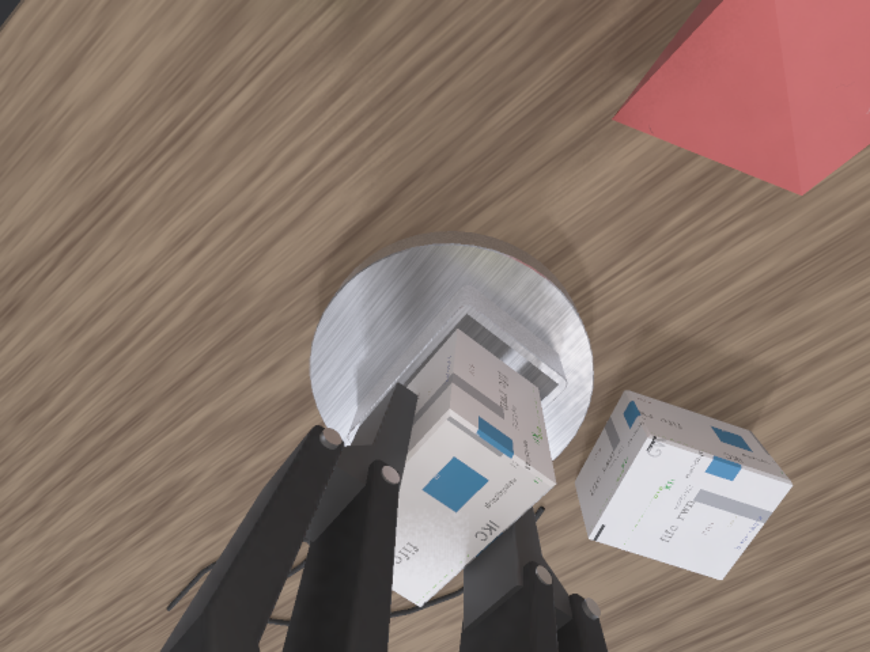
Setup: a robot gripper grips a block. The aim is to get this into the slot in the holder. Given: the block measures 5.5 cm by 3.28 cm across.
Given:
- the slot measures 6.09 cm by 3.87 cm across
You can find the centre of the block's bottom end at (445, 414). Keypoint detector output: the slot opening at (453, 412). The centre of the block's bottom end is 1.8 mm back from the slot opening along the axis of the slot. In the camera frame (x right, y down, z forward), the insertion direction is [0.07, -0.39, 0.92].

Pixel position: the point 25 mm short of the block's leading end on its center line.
(440, 459)
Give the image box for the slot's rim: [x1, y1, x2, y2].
[354, 313, 559, 497]
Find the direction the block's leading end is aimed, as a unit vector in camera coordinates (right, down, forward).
[0.08, -0.39, 0.92]
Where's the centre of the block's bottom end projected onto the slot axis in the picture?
(453, 415)
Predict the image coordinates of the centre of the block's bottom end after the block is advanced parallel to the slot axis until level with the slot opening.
(445, 412)
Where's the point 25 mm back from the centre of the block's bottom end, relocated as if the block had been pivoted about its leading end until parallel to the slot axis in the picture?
(441, 460)
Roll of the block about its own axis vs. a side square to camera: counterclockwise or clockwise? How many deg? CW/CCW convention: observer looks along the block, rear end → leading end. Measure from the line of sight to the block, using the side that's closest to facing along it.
32 degrees clockwise
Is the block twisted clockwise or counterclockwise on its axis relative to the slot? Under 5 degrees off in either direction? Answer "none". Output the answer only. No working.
none
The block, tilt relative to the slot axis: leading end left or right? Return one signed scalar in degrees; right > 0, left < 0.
+1
